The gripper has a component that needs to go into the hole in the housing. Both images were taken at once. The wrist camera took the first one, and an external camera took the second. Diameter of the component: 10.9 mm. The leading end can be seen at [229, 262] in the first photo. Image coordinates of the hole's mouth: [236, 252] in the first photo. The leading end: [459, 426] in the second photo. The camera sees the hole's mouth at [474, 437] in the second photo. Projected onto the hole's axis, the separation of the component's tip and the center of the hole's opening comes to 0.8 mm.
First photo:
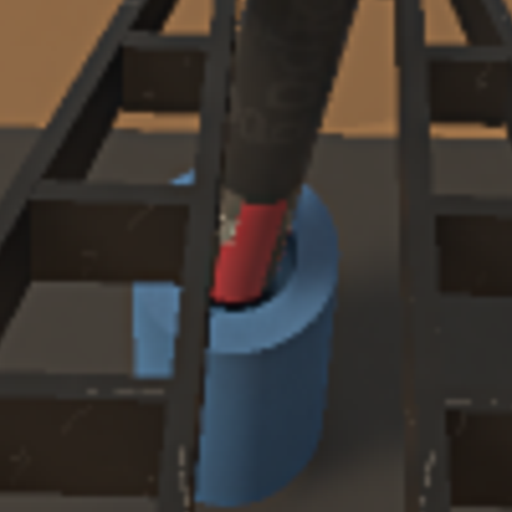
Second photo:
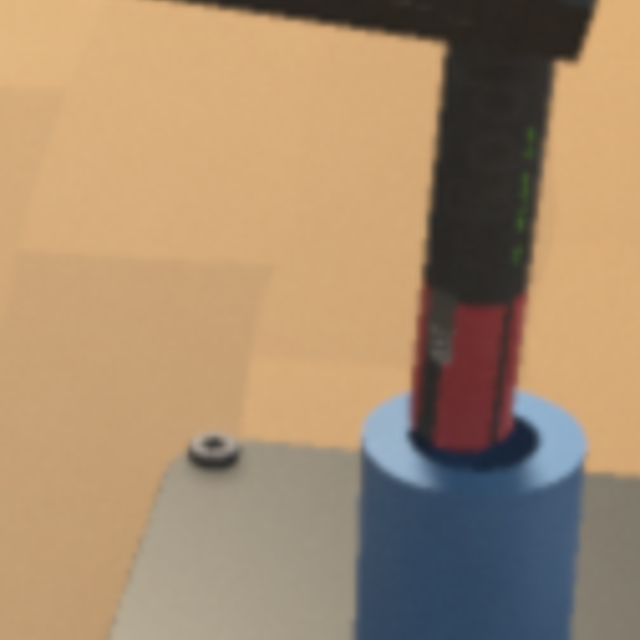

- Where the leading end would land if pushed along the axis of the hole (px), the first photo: [229, 266]
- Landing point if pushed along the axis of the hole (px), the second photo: [458, 433]

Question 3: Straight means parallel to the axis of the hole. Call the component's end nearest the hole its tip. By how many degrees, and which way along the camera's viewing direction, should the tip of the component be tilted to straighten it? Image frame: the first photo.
3° away from the camera

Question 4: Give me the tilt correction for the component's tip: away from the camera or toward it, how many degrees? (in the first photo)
Away from the camera, 3°

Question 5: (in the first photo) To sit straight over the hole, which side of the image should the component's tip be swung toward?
Right
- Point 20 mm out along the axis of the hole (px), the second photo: [484, 265]

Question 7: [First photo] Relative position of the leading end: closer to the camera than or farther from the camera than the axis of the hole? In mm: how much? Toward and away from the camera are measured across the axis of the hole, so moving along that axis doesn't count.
Closer, 1.7 mm

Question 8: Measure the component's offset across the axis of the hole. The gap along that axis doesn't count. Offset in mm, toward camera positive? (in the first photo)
1.7 mm
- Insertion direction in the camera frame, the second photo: [-0.03, 0.83, 0.56]
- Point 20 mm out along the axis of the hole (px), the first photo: [239, 152]
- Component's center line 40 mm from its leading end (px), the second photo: [495, 99]
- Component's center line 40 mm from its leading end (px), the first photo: [292, 34]
